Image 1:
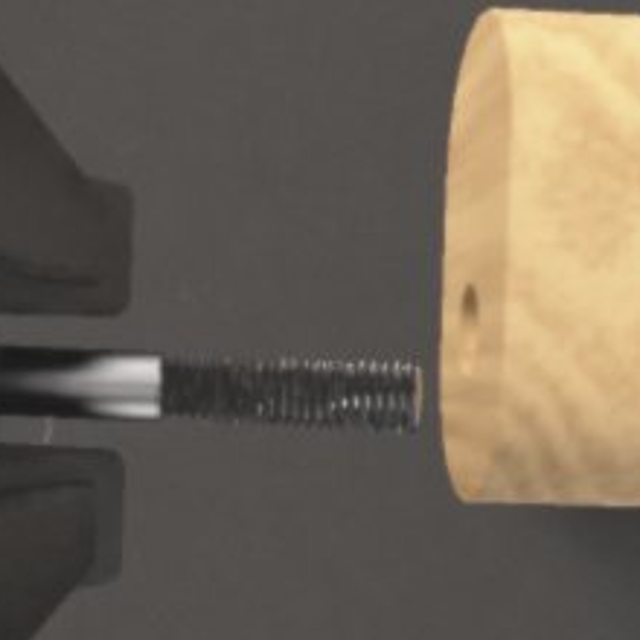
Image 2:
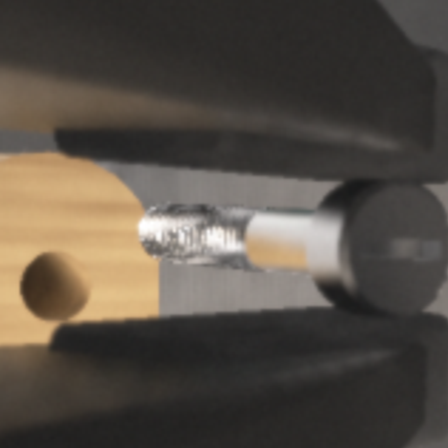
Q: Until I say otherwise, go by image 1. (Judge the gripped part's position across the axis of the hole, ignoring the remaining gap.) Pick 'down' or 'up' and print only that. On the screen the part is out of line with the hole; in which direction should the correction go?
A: up

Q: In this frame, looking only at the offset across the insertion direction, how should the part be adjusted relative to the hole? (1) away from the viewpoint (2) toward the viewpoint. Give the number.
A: 2

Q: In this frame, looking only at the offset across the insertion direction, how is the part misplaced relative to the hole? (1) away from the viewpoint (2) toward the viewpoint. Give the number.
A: 1
